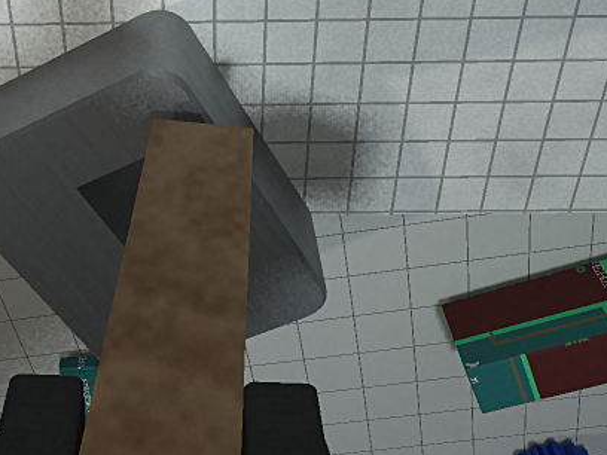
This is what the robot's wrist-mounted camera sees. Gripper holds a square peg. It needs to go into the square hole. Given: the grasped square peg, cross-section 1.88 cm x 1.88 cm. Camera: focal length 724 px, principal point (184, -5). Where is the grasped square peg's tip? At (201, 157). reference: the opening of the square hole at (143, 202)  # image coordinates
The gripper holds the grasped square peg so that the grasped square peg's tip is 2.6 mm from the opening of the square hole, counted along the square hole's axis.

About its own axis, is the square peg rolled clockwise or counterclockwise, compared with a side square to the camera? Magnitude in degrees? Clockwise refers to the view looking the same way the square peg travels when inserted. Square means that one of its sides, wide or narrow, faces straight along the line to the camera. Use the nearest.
Counterclockwise, 3°
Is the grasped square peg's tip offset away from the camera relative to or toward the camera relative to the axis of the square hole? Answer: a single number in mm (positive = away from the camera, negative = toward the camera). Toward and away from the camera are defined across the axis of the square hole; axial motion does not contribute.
-14.5
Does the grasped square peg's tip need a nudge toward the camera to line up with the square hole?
No
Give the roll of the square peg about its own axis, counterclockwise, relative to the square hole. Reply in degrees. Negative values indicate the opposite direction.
-32
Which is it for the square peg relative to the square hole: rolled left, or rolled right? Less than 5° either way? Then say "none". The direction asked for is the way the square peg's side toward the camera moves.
Right
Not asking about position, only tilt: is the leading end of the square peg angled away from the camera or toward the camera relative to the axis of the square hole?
Toward
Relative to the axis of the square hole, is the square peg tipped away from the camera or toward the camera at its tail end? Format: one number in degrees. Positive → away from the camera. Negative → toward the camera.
3
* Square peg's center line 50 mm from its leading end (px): (169, 412)
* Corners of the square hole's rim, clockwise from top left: (75, 188), (160, 150), (209, 216), (127, 250)
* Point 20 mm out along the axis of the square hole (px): (136, 280)
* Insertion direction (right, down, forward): [0.01, -0.46, 0.89]
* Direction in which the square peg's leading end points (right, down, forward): [0.11, -0.50, 0.86]
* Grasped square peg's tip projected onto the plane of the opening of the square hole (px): (201, 148)
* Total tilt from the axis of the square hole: 6°
